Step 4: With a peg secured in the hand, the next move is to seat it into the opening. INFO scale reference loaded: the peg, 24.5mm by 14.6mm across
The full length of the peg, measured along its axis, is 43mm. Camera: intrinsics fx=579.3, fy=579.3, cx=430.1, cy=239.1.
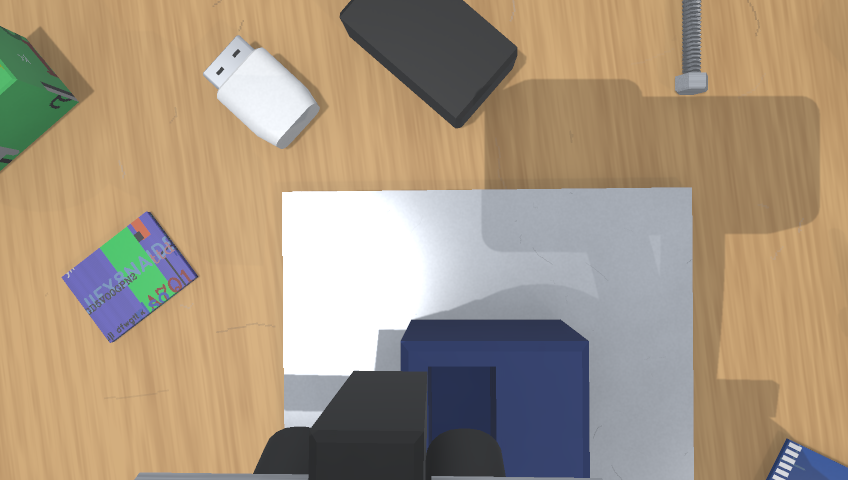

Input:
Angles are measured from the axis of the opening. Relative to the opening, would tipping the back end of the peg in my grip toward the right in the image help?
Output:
No

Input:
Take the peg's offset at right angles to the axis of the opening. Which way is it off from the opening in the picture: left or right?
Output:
Left

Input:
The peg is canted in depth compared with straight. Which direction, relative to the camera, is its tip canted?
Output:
Away from the camera

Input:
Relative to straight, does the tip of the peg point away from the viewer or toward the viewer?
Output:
away
